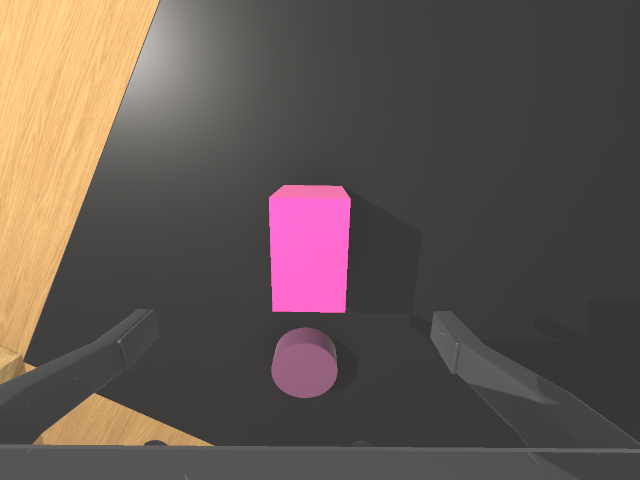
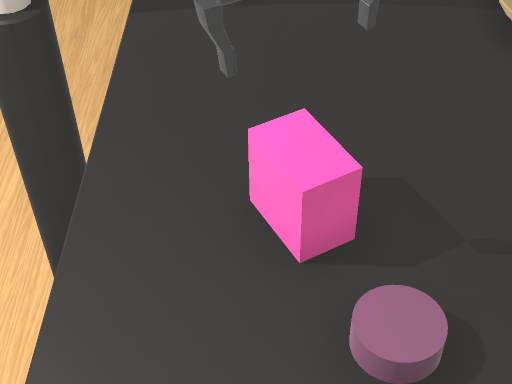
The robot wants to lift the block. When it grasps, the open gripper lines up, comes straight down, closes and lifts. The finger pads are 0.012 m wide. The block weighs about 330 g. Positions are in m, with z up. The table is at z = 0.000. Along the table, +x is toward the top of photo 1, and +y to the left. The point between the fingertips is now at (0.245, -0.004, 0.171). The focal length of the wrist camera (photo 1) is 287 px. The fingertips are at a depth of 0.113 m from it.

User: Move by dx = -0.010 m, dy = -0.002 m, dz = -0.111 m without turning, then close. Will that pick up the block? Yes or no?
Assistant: Yes
